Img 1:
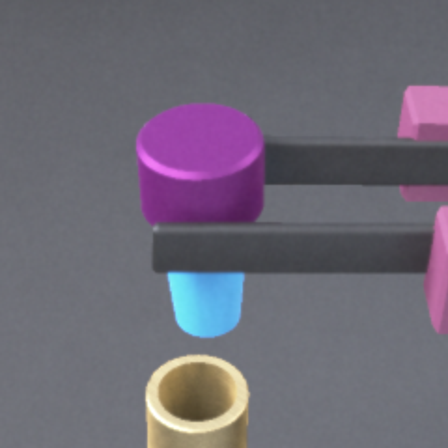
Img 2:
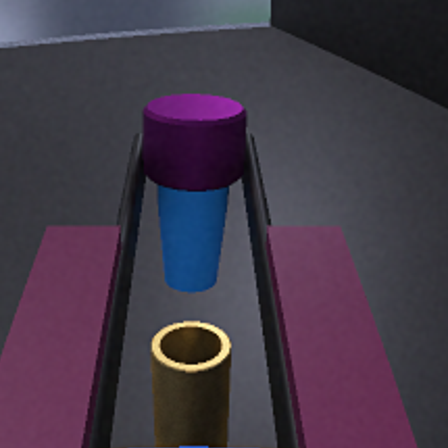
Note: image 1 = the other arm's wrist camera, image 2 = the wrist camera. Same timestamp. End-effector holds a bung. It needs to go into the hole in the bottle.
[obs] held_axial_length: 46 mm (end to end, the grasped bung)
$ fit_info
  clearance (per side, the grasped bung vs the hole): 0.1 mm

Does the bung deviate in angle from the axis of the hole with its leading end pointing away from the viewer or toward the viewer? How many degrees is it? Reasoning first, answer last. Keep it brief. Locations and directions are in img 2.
If it were straight, the bung would be seen about 57° from end-on
It's seen about 60° from end-on
Its tail end leans 60 - 57 = 3° away from the viewer, so its leading end points toward the viewer
Answer: toward, 3 degrees
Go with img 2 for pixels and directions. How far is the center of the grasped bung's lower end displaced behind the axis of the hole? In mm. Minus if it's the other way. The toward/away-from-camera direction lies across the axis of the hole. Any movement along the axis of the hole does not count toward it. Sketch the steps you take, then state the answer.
Img 2: leading end at (190, 278), hole at (191, 344)
Img 1: leading end at (208, 314), hole at (197, 391)
Let g be the gap along the axis, d the offset away from img 2's camera, and s the offset to the right in img 2
s ≈ 0.0 mm
In img 2 it looks 16.9 mm out along the axis: 0.79 g + 0.62 d = 16.9
In img 1 it looks 2.2 mm across the axis (right is positive): -1.0 d - 0.04 s = 2.2
Solving: g = 23.1 mm, d = -2.2 mm
Answer: -2.2
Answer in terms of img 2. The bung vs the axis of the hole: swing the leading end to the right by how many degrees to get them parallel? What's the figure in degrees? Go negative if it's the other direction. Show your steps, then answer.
Leading end at (190, 278)
30 mm back along its center line: (193, 170)
If it were straight, that would be at (190, 171)
The difference has a component of 3.0 px to the right
At about 4.2 px/mm, that's 3.0 / 4.2 = 0.7 mm
Its tail end leans asin(0.7 / 30) = 1° that way, so its leading end points to the left
Answer: 1
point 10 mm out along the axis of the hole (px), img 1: (197, 359)
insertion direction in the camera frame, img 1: [-0.02, 0.79, 0.61]
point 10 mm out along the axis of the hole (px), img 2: (190, 315)
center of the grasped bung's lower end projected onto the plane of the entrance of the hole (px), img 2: (190, 349)
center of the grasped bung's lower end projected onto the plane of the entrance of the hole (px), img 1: (207, 390)
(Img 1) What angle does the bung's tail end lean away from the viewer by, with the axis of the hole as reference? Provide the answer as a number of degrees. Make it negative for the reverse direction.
1
